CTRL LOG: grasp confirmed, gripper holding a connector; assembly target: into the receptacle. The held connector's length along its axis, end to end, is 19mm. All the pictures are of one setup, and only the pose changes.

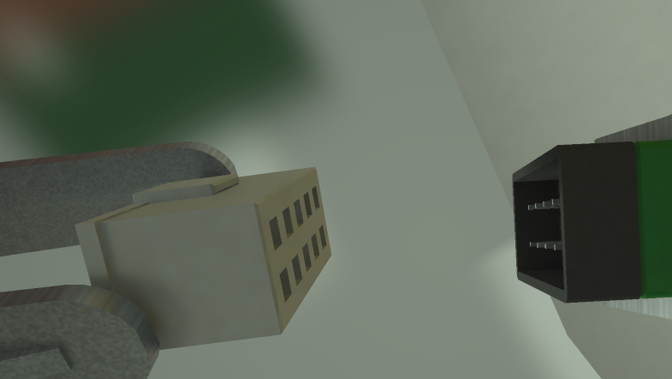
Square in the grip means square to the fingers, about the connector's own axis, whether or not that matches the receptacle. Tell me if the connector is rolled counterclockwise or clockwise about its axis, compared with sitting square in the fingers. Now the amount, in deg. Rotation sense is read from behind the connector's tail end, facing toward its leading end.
18° counterclockwise
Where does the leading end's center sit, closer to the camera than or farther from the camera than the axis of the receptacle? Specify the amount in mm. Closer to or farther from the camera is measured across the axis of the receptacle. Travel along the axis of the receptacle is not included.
5.6 mm closer
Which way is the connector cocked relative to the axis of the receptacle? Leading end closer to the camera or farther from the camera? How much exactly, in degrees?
2° closer
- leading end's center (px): (302, 235)

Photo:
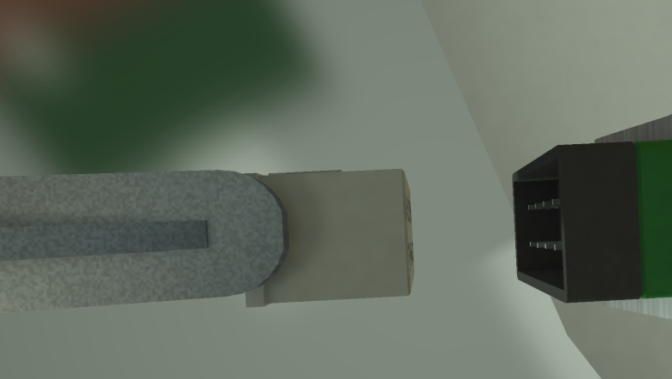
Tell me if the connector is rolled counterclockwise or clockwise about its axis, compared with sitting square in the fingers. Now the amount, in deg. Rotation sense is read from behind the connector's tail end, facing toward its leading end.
0°
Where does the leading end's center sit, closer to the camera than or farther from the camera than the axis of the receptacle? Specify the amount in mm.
0.0 mm
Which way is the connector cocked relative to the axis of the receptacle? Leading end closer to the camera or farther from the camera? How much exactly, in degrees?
0°
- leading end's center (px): (410, 232)

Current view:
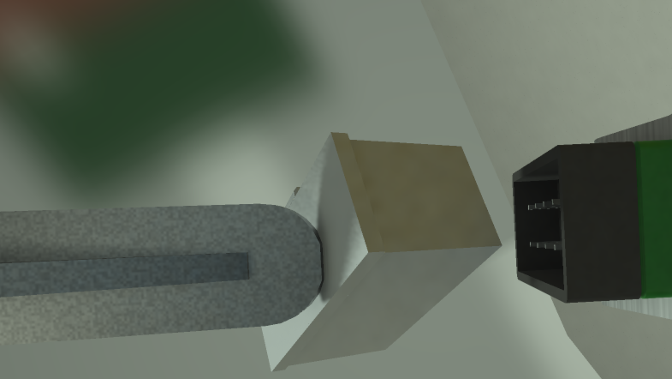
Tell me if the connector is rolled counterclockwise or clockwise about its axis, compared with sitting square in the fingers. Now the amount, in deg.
30° counterclockwise
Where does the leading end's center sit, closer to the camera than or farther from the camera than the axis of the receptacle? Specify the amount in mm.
0.5 mm farther
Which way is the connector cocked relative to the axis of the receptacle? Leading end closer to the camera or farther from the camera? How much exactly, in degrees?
33° farther
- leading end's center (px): (421, 258)

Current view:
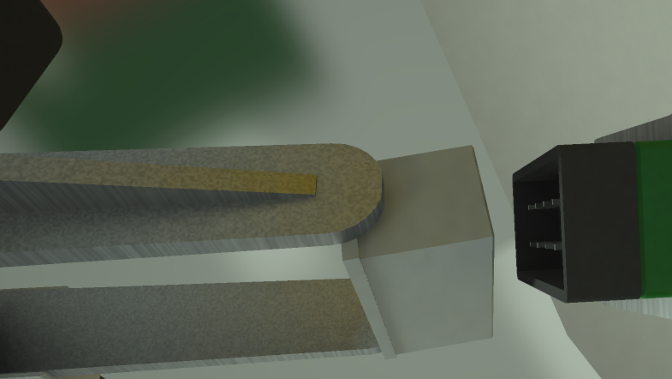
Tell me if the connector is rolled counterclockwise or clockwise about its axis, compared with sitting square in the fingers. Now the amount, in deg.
0°
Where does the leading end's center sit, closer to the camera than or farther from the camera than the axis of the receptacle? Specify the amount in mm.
5.3 mm farther
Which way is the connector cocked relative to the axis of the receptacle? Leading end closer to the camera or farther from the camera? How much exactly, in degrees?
0°
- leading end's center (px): (484, 252)

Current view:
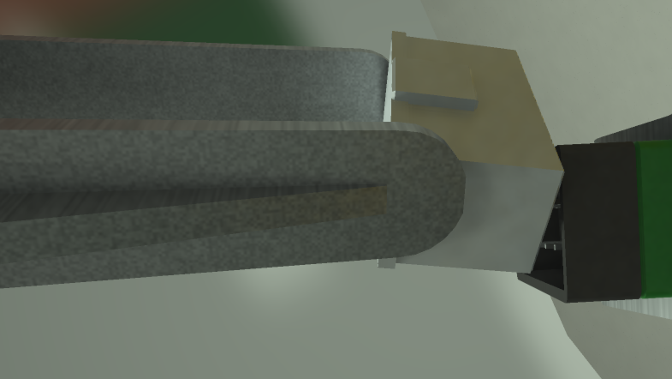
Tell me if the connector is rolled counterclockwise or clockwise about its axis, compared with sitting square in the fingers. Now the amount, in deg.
12° clockwise
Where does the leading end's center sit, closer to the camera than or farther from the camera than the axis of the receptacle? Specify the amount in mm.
4.2 mm closer
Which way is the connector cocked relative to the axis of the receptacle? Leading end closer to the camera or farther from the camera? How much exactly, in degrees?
6° farther
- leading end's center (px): (524, 150)

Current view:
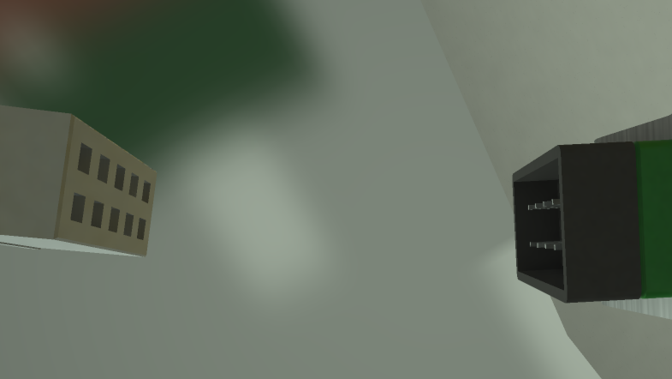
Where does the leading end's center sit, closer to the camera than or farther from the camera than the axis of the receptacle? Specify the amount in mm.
0.7 mm farther
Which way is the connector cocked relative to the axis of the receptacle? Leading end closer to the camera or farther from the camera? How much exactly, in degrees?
7° farther
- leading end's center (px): (117, 198)
